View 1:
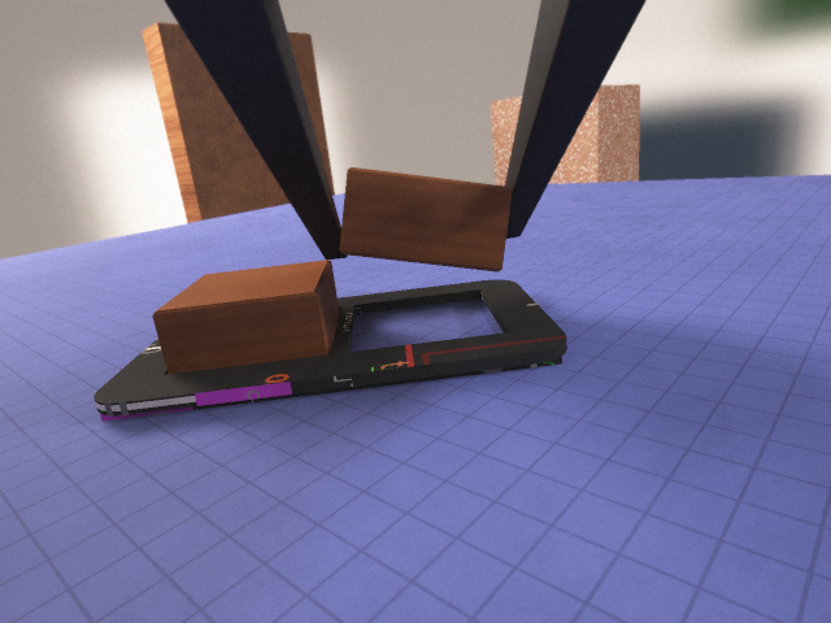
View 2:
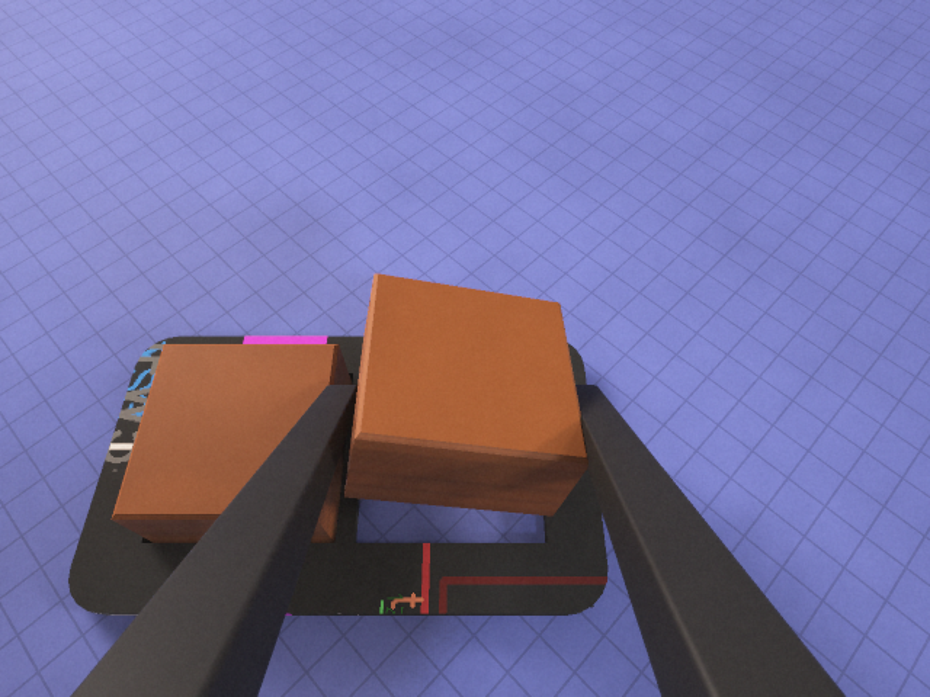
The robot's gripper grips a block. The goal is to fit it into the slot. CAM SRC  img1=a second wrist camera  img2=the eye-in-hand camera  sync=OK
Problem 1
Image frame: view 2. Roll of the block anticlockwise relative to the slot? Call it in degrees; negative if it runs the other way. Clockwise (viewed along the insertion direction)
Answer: 0
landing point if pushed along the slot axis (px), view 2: [451, 450]
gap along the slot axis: 17.8 mm
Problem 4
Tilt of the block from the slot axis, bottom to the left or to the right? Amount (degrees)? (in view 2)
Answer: left, 14 degrees
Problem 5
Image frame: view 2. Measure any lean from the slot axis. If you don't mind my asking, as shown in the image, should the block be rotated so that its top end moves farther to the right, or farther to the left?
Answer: Its top end should move 14° farther to the left.
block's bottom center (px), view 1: [416, 262]
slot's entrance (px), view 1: [422, 316]
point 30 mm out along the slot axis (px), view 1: [411, 223]
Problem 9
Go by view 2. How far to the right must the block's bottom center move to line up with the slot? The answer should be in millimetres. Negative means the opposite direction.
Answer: 0.0
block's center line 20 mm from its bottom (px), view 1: [423, 196]
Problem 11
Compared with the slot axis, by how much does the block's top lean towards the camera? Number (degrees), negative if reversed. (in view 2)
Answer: -11
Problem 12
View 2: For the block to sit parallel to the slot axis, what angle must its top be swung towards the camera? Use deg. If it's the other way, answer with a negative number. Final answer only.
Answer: 11
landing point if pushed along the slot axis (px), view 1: [422, 316]
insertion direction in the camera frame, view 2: [0.00, 0.52, 0.86]
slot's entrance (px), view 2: [451, 451]
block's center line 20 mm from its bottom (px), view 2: [470, 367]
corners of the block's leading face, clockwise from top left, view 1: [342, 254], [351, 254], [472, 268], [497, 272]
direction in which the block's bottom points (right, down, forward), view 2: [-0.23, 0.66, 0.72]
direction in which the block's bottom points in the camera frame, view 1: [-0.11, 0.99, 0.10]
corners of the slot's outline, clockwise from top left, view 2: [369, 373], [535, 373], [547, 542], [353, 542]
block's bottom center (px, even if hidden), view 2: [450, 422]
